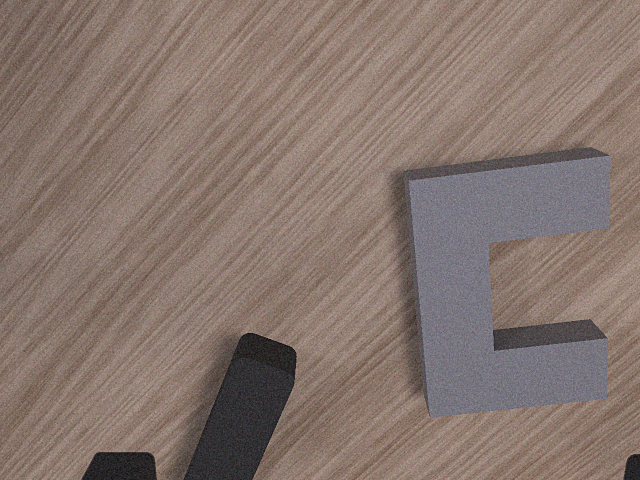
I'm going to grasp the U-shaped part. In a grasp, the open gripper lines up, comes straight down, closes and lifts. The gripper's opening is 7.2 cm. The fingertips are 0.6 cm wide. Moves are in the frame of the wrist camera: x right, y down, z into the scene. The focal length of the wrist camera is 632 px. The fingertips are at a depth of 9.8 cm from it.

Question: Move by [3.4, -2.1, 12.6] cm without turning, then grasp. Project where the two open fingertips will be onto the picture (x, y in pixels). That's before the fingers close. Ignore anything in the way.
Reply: [345, 282] and [548, 282]

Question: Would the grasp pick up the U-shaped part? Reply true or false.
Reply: true
